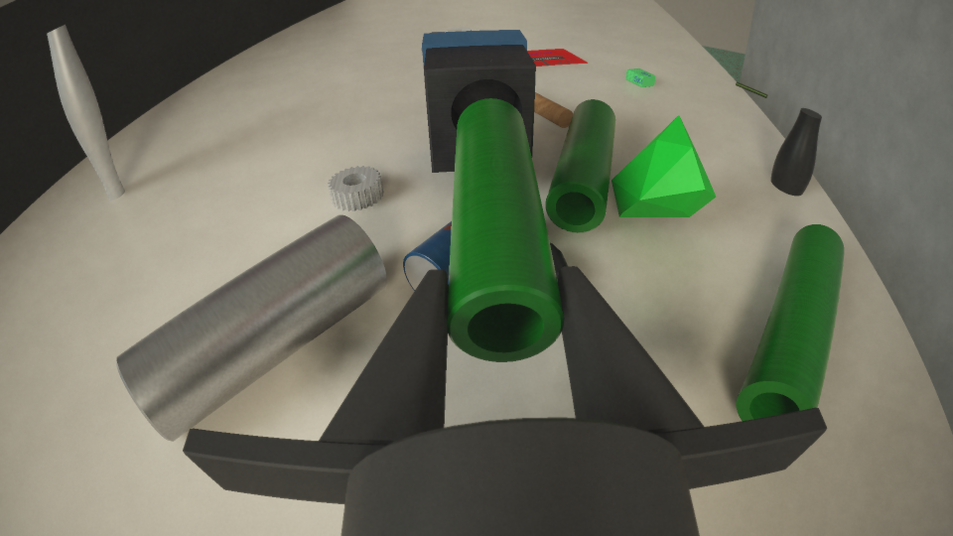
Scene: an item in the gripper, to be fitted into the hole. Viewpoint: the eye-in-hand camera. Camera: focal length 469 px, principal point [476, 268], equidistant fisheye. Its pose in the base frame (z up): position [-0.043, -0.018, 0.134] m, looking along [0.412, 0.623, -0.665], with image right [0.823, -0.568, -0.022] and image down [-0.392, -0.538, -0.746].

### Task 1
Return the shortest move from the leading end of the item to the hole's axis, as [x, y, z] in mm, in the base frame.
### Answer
[0.0, 0.0, -0.6]

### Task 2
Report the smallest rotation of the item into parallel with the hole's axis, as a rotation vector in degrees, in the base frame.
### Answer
[-1, 0, 3]

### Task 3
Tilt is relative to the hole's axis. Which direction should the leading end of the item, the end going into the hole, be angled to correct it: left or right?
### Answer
left

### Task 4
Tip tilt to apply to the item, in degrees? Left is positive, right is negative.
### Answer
+3°

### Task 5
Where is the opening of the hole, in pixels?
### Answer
[486, 112]

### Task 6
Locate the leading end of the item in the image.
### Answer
[490, 129]

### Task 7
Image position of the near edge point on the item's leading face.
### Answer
[484, 99]

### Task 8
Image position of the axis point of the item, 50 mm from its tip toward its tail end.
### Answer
[496, 195]

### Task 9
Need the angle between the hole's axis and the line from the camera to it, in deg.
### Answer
23°

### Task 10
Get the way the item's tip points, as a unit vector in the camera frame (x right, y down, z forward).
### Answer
[-0.01, -0.68, 0.74]

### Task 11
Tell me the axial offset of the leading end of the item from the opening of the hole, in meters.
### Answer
0.0198 m

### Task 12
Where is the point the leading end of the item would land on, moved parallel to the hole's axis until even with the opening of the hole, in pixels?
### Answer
[486, 111]
